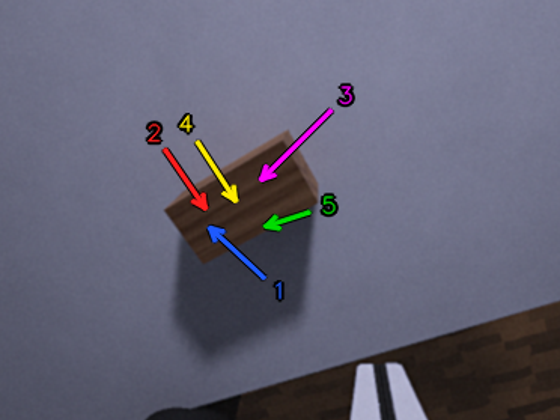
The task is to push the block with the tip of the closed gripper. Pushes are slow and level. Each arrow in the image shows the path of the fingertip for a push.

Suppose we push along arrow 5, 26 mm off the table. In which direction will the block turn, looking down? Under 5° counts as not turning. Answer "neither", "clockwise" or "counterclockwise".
neither
